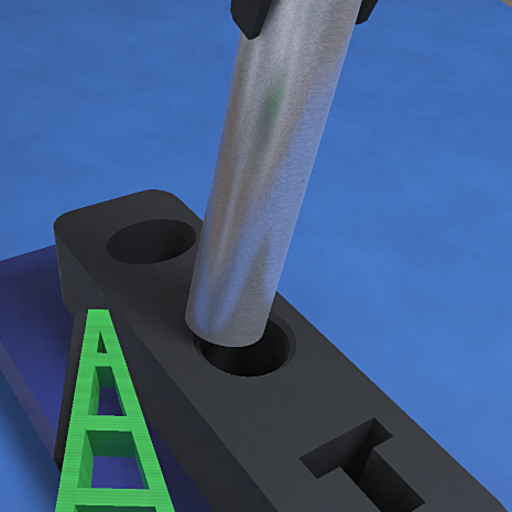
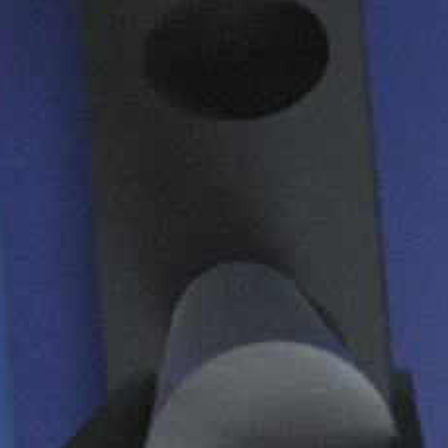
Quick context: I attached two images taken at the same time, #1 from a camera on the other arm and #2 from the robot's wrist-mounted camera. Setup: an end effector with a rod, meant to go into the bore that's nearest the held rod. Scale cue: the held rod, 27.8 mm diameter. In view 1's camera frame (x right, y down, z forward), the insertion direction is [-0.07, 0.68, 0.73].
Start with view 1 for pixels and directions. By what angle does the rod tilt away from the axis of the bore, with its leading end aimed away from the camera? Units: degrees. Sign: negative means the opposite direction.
-8.2
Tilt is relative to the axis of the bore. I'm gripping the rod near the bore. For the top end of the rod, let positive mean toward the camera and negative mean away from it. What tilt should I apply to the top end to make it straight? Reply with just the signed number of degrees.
8.2
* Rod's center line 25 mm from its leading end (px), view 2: (245, 348)
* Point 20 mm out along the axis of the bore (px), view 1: (251, 294)
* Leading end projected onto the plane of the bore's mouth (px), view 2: (242, 329)
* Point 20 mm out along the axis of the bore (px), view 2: (248, 391)
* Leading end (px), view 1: (224, 321)
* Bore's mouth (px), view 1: (244, 338)
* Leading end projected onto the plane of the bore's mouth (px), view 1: (224, 327)
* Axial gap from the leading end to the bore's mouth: 3 mm
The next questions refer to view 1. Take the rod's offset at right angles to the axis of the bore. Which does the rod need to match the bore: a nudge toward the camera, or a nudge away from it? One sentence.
It needs a nudge toward the camera.
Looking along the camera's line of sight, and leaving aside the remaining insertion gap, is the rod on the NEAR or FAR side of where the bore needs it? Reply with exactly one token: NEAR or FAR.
FAR
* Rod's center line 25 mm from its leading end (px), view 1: (240, 259)
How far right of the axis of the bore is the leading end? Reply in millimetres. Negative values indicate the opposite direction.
-8
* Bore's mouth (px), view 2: (261, 368)
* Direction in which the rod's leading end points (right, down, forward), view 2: [-0.16, 0.08, 0.98]
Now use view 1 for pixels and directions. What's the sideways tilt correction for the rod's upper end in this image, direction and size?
Left, 5.7°
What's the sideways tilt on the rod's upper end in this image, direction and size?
Right, 5.7°
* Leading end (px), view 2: (241, 331)
